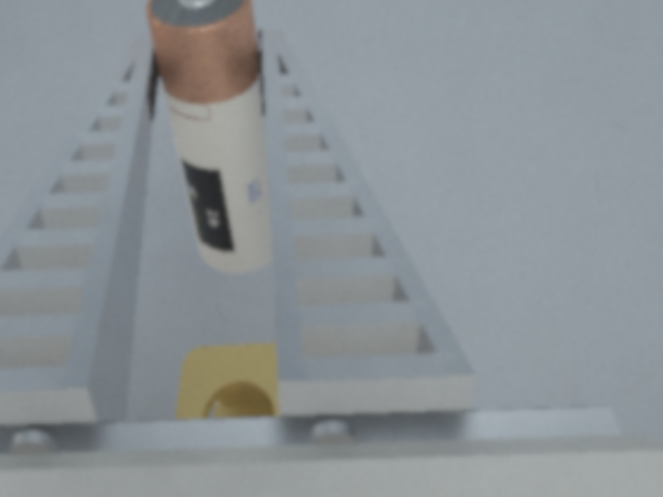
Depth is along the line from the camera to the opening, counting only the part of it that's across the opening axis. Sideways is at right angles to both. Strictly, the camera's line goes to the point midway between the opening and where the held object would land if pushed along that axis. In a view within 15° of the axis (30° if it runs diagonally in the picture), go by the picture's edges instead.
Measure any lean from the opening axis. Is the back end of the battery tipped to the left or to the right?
right
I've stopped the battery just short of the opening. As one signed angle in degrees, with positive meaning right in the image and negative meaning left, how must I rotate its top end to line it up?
-11°
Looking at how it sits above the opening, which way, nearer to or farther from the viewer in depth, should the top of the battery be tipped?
Toward the viewer
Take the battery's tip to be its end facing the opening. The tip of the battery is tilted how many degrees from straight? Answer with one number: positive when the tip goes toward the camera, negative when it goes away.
+2°
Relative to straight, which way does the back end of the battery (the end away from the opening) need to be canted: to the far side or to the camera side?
Camera side
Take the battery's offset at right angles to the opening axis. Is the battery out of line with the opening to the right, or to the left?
right
